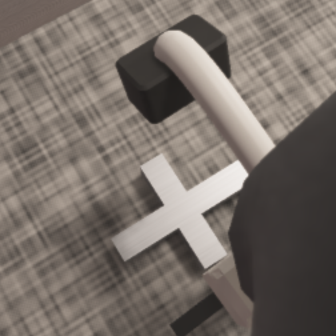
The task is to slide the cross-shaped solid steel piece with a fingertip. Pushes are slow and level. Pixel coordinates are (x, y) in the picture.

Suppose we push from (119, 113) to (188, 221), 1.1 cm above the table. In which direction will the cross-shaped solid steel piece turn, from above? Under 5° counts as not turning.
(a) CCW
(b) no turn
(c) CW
b
